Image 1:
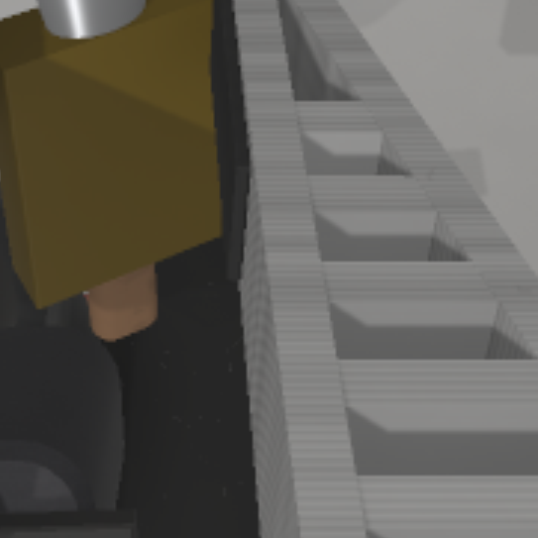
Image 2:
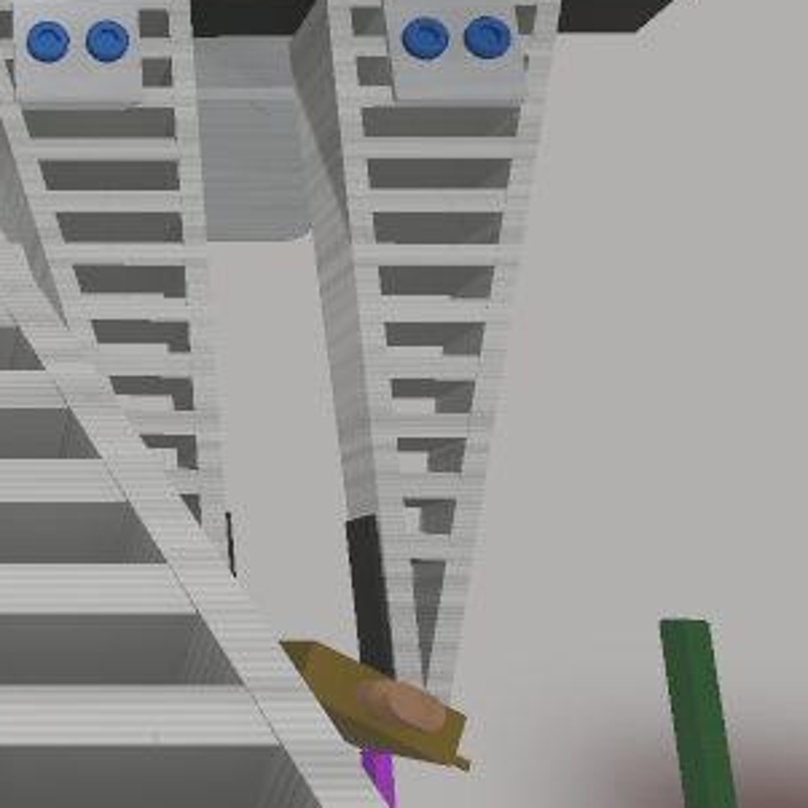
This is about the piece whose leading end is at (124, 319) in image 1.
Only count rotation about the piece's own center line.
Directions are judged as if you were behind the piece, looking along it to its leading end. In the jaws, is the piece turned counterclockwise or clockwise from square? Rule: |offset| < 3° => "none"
counterclockwise
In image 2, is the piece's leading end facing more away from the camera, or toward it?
toward
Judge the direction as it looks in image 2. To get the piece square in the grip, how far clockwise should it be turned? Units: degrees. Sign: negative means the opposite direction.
-25
